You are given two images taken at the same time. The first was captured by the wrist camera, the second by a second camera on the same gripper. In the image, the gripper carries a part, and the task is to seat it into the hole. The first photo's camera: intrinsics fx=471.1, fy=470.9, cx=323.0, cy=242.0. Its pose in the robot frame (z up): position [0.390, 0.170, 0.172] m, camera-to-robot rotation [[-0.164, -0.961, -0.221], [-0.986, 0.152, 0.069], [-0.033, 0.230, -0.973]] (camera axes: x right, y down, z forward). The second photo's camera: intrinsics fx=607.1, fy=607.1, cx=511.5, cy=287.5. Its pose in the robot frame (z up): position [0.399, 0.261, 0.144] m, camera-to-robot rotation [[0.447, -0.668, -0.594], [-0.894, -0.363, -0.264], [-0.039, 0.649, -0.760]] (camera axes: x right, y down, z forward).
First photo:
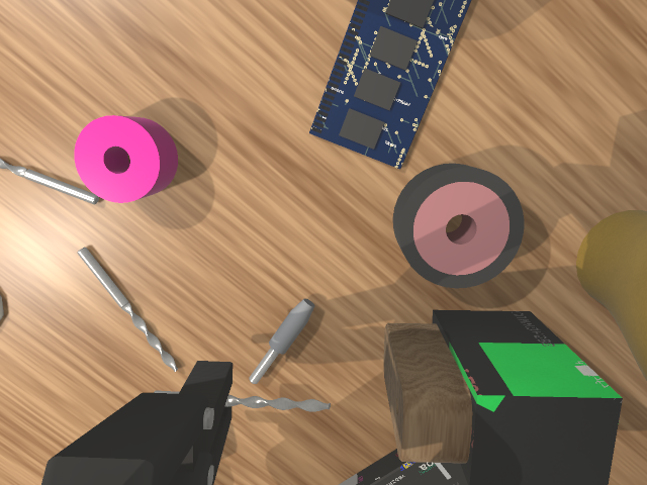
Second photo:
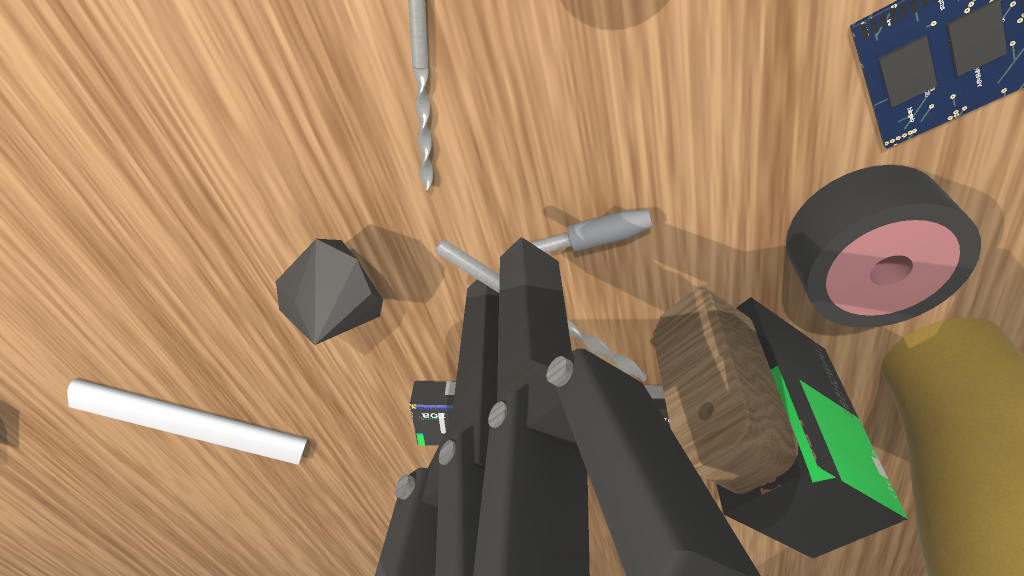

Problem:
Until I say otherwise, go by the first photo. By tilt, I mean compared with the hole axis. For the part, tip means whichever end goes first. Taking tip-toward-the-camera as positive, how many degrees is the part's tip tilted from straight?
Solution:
11 degrees
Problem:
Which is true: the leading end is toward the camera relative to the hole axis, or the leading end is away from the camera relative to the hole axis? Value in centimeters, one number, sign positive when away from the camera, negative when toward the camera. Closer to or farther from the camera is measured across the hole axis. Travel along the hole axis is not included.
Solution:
0.16
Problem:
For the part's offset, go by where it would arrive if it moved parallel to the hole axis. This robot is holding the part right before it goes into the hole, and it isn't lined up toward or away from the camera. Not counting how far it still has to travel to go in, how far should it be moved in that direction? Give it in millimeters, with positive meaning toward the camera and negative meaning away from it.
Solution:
+1.6 mm
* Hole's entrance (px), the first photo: [397, 406]
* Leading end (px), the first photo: [329, 406]
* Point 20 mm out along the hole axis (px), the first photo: [330, 405]
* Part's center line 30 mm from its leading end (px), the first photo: [237, 401]
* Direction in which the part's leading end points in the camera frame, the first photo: [0.98, -0.02, -0.22]
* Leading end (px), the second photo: [643, 376]
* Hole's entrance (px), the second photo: [705, 411]
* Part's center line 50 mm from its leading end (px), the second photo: [472, 267]
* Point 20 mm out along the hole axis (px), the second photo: [649, 378]
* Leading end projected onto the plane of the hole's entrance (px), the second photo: [701, 409]
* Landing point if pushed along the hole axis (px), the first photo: [396, 407]
